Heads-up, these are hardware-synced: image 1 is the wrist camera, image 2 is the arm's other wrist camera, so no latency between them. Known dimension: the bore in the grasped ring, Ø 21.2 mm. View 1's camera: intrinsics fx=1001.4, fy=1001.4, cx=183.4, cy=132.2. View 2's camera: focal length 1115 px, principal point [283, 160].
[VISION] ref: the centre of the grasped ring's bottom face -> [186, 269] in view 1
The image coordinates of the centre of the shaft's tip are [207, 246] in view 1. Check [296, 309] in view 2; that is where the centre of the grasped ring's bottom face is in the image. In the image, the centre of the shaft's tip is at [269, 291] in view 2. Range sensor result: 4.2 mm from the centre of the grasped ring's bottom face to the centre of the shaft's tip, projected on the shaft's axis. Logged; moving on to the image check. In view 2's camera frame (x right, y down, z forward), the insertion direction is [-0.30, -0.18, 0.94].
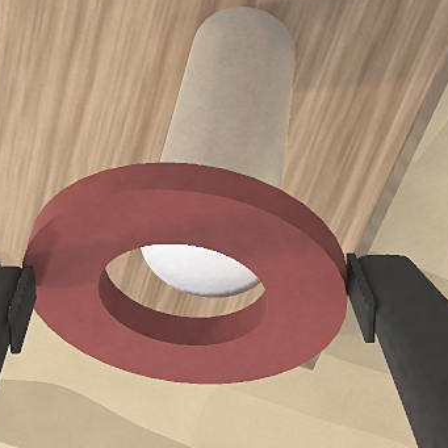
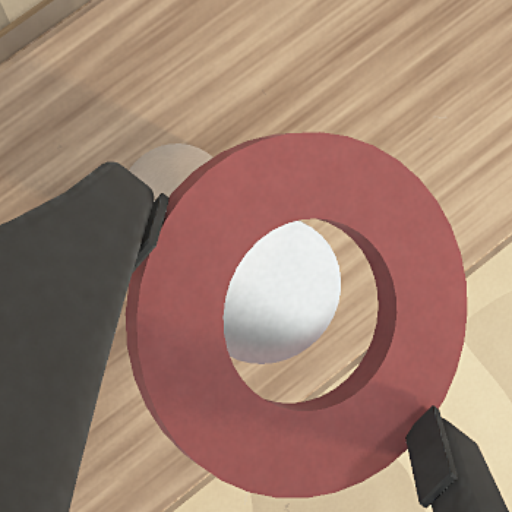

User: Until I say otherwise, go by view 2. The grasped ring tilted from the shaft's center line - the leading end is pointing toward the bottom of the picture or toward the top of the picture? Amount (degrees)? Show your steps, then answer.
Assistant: Leading end at [296, 309]
10 mm back along its center line: [336, 321]
If it were straight, that would be at [326, 338]
The difference has a component of 15.1 px toward the top of the picture
At about 9.07 px/mm, that's 15.1 / 9.07 = 1.7 mm
Its rear end leans asin(1.7 / 10) = 10° that way, so its leading end points toward the bottom of the picture
=> Down, 10°

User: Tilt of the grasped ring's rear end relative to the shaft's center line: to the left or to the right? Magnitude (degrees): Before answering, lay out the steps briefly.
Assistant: Leading end at [296, 309]
10 mm back along its center line: [336, 321]
If it were straight, that would be at [326, 338]
The difference has a component of 10.7 px to the right
At about 8.99 px/mm, that's 10.7 / 8.99 = 1.2 mm
Its rear end leans asin(1.2 / 10) = 7° that way, so its leading end points to the left
=> Right, 7°

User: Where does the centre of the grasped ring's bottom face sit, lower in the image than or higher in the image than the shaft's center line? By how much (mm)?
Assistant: Lower, 1.1 mm

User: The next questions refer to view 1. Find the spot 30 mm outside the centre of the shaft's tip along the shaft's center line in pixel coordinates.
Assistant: [173, 430]

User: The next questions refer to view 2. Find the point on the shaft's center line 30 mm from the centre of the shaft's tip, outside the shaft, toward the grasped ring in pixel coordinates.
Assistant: [364, 385]

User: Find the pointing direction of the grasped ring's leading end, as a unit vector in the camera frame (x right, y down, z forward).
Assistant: [-0.41, 0.00, 0.91]

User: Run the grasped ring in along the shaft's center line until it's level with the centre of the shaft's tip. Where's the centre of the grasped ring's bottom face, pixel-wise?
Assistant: [285, 298]

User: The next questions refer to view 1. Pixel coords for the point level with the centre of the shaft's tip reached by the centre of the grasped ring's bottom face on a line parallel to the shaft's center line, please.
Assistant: [190, 247]
